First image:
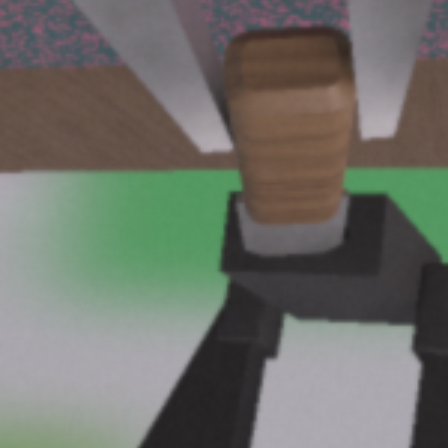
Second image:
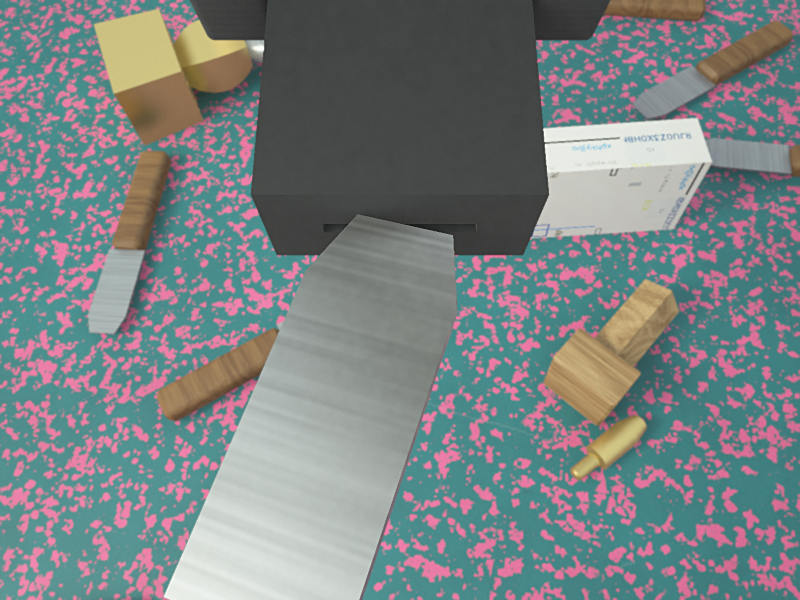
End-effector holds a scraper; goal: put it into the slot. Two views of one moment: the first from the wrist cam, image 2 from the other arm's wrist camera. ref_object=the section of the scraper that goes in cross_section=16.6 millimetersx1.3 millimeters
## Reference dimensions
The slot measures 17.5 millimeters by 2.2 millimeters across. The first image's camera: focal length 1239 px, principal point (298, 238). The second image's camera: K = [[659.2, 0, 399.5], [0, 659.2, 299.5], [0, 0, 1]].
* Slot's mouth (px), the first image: (301, 232)
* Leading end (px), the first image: (293, 252)
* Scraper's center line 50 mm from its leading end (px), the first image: (292, 179)
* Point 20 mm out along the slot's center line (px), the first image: (263, 200)
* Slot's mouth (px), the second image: (399, 228)
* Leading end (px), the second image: (404, 226)
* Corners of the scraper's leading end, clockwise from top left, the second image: (357, 214), (453, 235), (453, 238), (358, 217)
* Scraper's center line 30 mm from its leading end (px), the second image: (298, 503)
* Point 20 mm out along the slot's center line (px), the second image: (399, 402)
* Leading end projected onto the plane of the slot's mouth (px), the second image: (404, 210)
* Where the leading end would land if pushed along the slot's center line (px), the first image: (296, 255)
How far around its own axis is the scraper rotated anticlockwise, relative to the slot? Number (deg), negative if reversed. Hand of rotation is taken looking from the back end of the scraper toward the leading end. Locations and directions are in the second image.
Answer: 10
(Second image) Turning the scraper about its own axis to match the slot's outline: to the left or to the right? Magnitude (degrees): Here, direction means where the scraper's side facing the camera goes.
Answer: Right, 10 degrees
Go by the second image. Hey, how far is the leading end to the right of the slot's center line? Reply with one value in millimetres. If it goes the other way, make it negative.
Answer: 0.5
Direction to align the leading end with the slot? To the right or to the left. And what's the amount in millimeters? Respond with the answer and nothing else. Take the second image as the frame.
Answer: Left, 0.5 mm
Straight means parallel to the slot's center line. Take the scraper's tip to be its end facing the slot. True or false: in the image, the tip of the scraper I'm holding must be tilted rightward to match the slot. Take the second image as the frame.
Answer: False
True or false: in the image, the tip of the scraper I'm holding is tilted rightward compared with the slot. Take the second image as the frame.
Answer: True
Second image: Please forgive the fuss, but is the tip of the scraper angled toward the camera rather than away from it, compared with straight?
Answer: No
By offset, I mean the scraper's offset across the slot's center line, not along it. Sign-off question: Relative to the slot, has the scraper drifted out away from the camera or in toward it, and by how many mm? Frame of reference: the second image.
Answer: In toward the camera, 4.2 mm
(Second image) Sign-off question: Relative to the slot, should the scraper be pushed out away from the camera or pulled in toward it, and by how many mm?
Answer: Out away from the camera, 4.2 mm
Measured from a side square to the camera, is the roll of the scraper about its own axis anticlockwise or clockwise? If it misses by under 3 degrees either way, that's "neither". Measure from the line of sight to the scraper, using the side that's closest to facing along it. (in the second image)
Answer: Anticlockwise
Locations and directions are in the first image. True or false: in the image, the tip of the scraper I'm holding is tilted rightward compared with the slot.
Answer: False
